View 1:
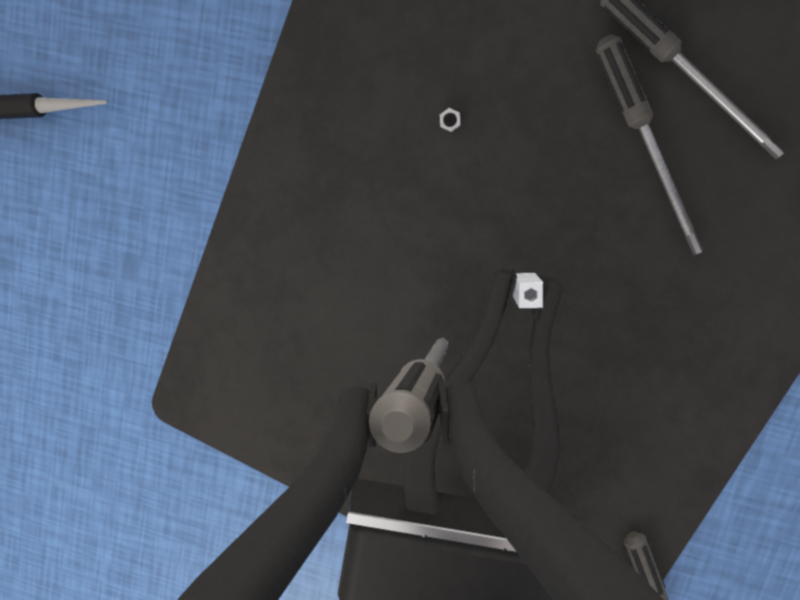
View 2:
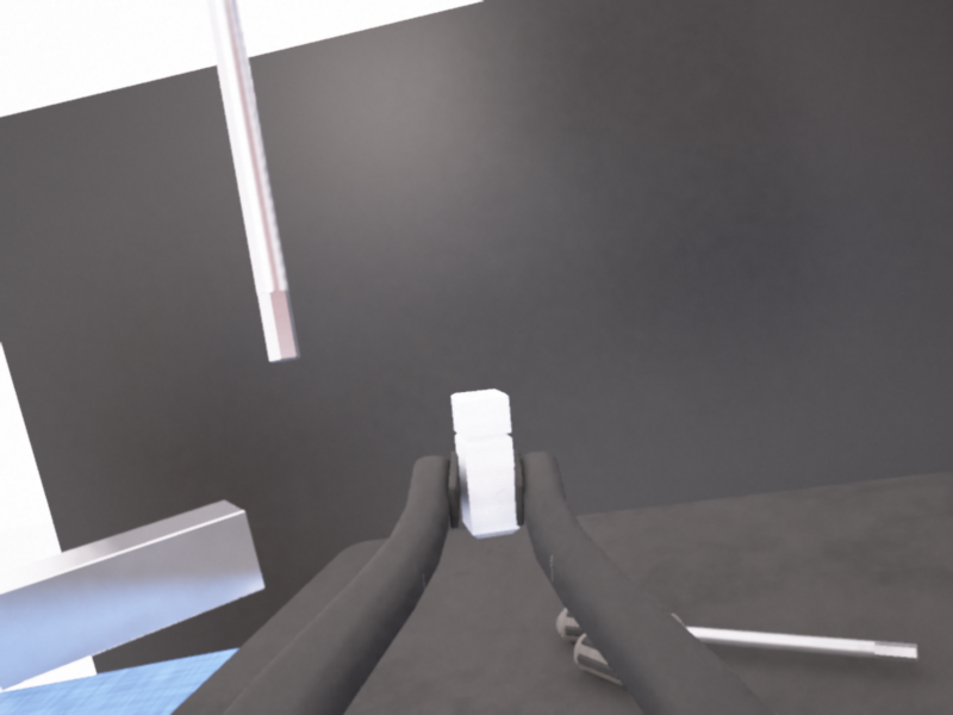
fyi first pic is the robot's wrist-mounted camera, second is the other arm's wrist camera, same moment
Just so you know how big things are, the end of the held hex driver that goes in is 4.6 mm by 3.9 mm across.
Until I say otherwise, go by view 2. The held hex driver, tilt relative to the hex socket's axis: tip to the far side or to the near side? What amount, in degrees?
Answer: near side, 6 degrees
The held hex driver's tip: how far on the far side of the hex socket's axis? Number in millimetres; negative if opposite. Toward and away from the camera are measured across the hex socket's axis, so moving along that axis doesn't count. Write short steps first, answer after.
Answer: View 2: tip at x=285, y=360, hex socket at x=478, y=394
View 1: tip at x=442, y=344, hex socket at x=531, y=295
Let g be the gap along the axis, d the offset away from view 2's camera, and s the offset to the right in view 2
s ≈ -29.7 mm
In view 2 it looks 7.3 mm out along the axis: 0.99 g + 0.12 d + 0.01 s = 7.3
In view 1 it looks -3.4 mm out along the axis: 0.21 g - 0.76 d + 0.61 s = -3.4
Solving: g = 9.7 mm, d = -16.7 mm
=> -16.7
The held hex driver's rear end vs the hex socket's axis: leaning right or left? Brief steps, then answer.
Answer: Tip at x=285, y=360
30 mm back along its center line: x=249, y=158
If it were straight, that would be at x=262, y=151
The difference has a component of 16.0 px left
At about 7.08 px/mm, that's 16.0 / 7.08 = 2.3 mm
Its rear end leans asin(2.3 / 30) = 4° that way, so its tip points right
=> left
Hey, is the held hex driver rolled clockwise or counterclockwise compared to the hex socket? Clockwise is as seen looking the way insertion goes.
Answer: clockwise
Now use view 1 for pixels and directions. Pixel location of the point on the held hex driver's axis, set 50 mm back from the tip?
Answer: x=428, y=370
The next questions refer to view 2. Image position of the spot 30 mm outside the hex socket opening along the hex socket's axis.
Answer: x=463, y=217
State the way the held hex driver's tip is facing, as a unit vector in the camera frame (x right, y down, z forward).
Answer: [0.17, 0.98, 0.00]
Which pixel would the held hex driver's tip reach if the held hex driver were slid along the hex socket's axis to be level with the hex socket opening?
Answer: x=292, y=426
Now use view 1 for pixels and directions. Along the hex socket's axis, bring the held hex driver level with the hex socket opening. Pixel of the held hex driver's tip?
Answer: x=442, y=337
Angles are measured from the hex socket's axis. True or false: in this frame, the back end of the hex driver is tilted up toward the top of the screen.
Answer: True
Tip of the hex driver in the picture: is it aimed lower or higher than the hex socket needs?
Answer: lower
